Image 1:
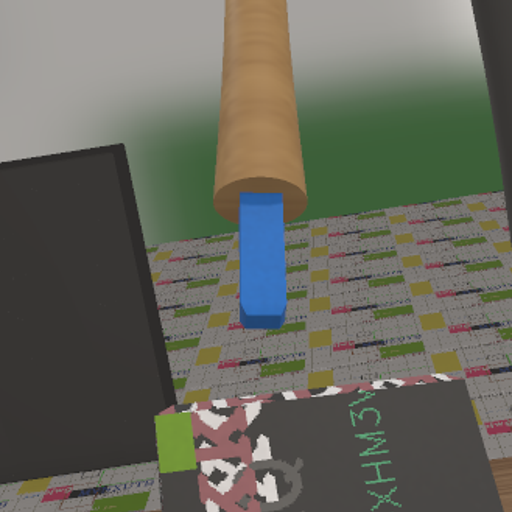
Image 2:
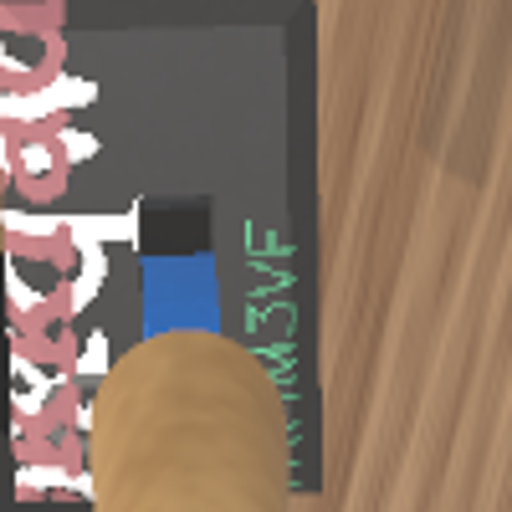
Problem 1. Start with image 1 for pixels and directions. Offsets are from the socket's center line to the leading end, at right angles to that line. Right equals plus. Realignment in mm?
1.1 mm
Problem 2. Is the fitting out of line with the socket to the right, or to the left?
left
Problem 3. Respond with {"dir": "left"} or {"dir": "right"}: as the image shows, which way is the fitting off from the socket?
{"dir": "left"}
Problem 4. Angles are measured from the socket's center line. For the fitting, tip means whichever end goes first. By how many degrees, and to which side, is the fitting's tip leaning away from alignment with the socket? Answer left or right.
7 degrees, left
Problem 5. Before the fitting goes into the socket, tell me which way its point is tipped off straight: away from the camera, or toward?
Toward
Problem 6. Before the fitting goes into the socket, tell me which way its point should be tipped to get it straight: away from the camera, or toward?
Away
